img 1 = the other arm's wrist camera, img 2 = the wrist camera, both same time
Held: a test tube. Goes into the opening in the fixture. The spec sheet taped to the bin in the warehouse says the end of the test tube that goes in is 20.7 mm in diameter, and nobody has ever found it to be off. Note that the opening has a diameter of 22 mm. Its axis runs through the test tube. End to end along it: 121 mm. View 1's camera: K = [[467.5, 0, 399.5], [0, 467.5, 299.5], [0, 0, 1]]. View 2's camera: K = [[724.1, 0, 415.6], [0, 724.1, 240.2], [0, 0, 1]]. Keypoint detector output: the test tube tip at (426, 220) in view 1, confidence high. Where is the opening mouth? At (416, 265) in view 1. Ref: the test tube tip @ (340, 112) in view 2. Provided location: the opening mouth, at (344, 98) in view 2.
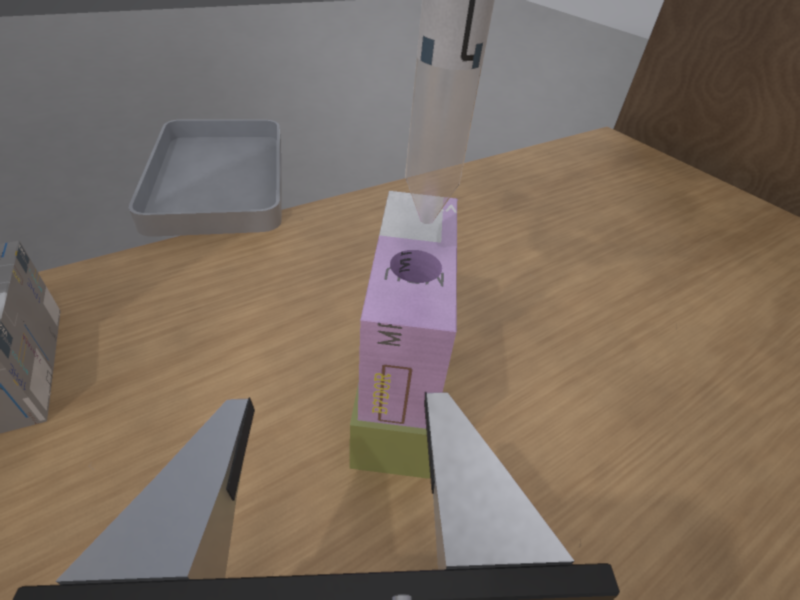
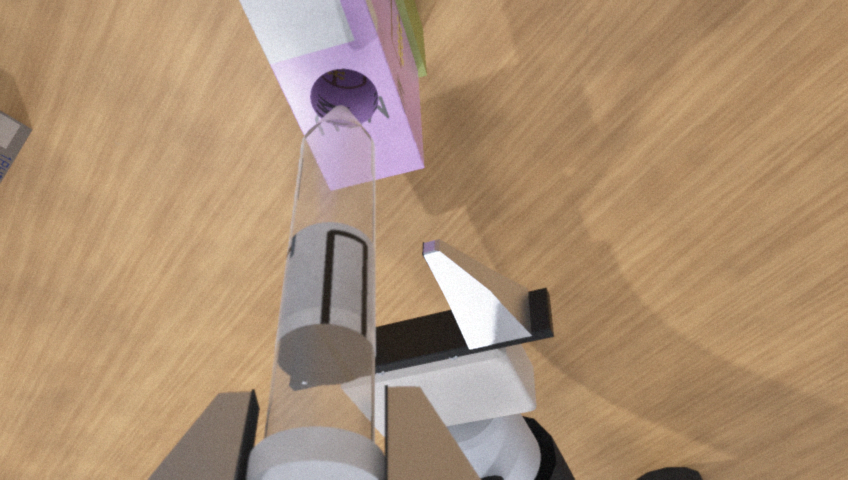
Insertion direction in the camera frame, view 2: [-0.03, -0.69, 0.72]
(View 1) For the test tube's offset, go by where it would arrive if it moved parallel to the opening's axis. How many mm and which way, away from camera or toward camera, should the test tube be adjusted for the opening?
6.6 mm toward the camera.
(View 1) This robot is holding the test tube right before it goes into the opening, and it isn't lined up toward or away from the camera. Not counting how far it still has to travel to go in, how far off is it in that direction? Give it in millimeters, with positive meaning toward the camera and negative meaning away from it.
-6.6 mm
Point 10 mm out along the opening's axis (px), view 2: (343, 116)
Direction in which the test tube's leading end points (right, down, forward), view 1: [-0.08, 0.73, 0.68]
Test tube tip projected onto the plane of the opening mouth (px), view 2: (343, 80)
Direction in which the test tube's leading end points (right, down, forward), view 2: [-0.04, -0.69, 0.72]
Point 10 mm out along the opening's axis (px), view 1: (418, 246)
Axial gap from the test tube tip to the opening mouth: 18.2 mm
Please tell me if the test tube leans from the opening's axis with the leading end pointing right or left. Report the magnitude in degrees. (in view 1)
0°
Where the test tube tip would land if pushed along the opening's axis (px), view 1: (421, 256)
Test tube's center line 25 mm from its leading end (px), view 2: (337, 164)
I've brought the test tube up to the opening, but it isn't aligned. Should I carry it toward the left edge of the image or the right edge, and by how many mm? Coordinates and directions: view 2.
The right edge, 0.8 mm
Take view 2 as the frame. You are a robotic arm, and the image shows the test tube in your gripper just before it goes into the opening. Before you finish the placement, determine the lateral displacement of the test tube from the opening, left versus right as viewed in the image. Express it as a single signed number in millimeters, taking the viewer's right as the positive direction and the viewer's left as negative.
-0.8 mm
